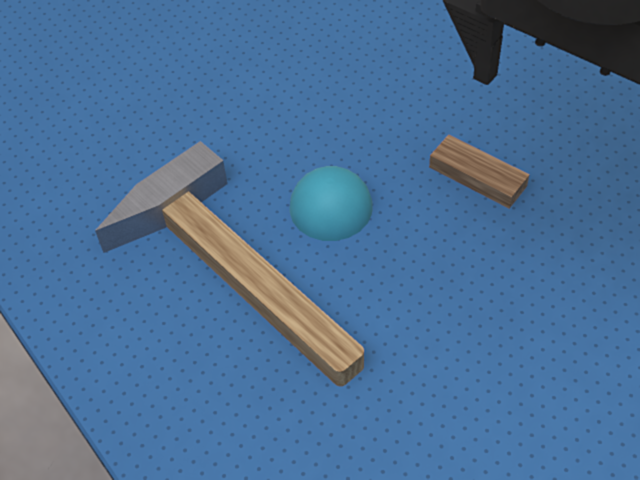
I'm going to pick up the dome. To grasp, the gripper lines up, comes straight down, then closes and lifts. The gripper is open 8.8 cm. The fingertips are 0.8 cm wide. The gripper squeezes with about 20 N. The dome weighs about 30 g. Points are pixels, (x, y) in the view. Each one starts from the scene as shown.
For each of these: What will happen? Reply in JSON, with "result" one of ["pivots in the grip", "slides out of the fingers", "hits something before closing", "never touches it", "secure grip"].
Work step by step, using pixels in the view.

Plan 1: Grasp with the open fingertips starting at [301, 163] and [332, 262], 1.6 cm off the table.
Way in: clear.
The fingers overlap it by 1.2 cm from their tips.
They meet a corner or a slope.
That's too steep for friction to hold.
Answer: {"result": "slides out of the fingers"}

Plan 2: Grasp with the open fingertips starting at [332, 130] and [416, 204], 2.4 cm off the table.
Way in: clear.
Between the pads: nothing. They close 1.3 cm to the side of it.
Answer: {"result": "never touches it"}
